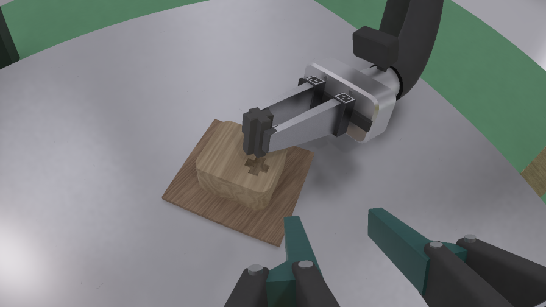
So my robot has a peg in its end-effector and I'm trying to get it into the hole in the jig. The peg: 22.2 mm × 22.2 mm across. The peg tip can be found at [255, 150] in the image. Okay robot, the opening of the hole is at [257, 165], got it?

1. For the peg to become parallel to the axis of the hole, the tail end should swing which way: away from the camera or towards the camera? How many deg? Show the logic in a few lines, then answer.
Bottom at [255, 150]
30 mm back along its center line: [258, 123]
If it were straight, that would be at [257, 127]
The difference has a component of 4.7 px away from the camera
At about 0.85 px/mm, that's 4.7 / 0.85 = 5.5 mm
Its tail end leans asin(5.5 / 30) = 11° that way, so its bottom points towards the camera
So: 11 degrees towards

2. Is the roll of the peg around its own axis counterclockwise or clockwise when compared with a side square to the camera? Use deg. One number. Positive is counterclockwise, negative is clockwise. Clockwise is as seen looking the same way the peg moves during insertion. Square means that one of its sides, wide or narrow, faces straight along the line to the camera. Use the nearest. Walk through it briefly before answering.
Across its bottom, its midline runs from [245, 153] to [265, 147]
Square to the camera, that would run from [244, 148] to [266, 151]
So it's rolled about 33° counterclockwise
So: 33

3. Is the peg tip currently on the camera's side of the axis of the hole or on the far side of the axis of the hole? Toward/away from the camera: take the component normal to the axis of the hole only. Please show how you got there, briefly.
Bottom at [255, 150], hole at [257, 165]
Gap along the axis ≈ 13.8 mm
Pushed straight in, it lands at [254, 159]
Its miss has a component of 6.0 px away from the camera
Scale that way ≈ 0.84 px/mm
Offset = 6.0 / 0.84 = 7.1 mm
So: far side

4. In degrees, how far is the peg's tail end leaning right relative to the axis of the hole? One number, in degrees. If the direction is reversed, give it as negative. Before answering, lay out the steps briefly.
Bottom at [255, 150]
30 mm back along its center line: [258, 123]
If it were straight, that would be at [257, 127]
The difference has a component of 0.8 px right
At about 1.17 px/mm, that's 0.8 / 1.17 = 0.7 mm
Its tail end leans asin(0.7 / 30) = 1° that way, so its bottom points left
So: 1

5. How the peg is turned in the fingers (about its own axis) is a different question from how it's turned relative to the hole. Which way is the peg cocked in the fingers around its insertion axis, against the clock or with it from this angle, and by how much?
With the clock, 9°

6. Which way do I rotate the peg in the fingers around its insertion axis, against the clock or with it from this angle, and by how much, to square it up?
Against the clock, 9°
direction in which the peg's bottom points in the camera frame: [-0.12, 0.75, 0.65]
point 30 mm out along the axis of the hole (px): [259, 145]
